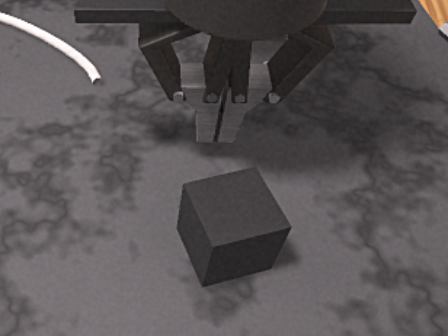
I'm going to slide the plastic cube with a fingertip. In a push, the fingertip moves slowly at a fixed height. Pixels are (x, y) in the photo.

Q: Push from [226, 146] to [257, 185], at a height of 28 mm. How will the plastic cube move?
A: It slides, and turns clockwise by about 30° (seen from above).
